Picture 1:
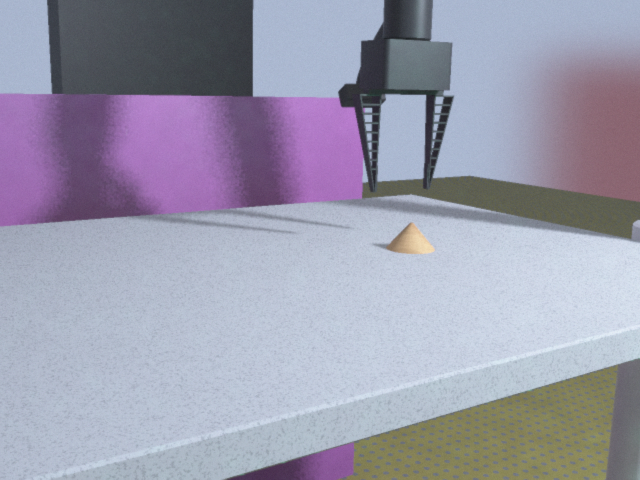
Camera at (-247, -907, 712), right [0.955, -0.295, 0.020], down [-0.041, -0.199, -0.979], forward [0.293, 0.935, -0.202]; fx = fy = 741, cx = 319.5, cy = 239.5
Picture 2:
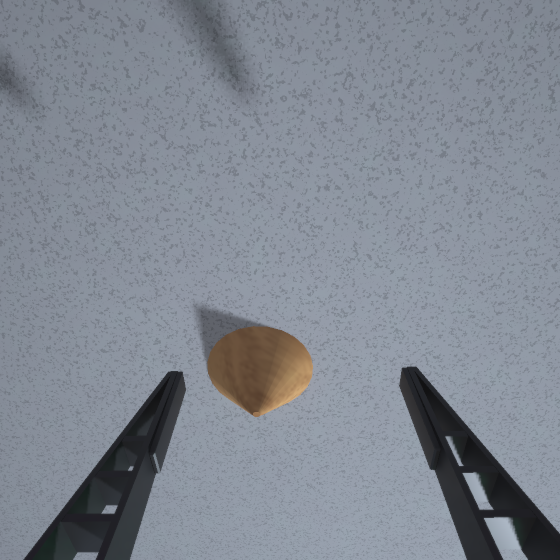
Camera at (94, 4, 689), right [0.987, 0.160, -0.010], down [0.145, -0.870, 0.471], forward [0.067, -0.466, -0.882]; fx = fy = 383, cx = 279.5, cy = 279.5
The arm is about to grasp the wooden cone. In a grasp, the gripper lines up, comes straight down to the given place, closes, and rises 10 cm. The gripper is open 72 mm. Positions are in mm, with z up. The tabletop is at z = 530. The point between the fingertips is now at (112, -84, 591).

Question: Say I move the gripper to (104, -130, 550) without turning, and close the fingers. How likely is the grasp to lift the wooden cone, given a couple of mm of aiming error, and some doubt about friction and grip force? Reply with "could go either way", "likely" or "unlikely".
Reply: unlikely

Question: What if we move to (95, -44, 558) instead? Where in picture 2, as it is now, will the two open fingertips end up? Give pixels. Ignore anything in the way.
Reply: (163, 227) and (363, 221)

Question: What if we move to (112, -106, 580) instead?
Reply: (188, 402) and (374, 399)

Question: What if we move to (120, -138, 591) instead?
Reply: (199, 483) and (378, 481)
